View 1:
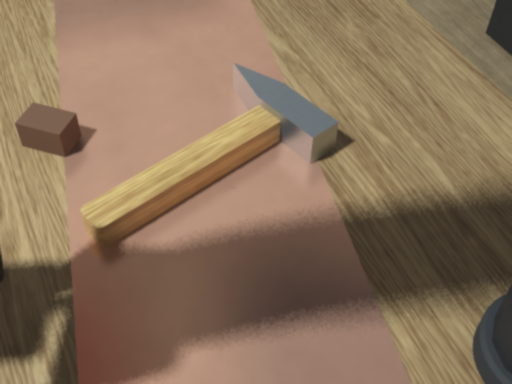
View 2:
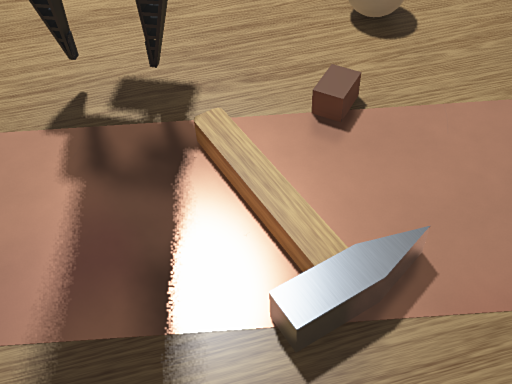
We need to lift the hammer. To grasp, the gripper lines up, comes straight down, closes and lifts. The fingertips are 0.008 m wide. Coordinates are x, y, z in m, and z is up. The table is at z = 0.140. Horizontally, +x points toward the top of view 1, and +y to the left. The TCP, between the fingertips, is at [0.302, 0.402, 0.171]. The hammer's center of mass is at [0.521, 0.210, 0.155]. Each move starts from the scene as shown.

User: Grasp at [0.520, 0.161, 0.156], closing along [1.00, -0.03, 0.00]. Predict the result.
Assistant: It slips out as the fingers close.

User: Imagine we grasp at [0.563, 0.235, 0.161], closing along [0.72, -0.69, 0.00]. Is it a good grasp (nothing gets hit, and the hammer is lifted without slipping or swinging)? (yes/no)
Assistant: no

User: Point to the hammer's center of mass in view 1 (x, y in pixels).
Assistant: [276, 119]
